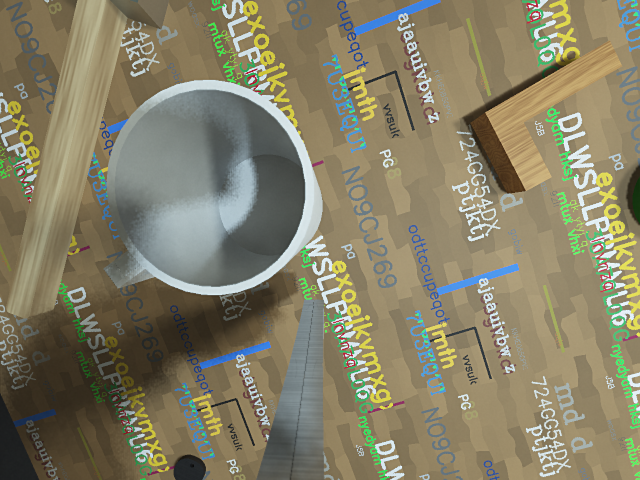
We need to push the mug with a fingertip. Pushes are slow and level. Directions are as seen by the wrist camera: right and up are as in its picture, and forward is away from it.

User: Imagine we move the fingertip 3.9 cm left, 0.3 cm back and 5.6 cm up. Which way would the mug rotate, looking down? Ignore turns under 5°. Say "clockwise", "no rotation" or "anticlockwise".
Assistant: no rotation
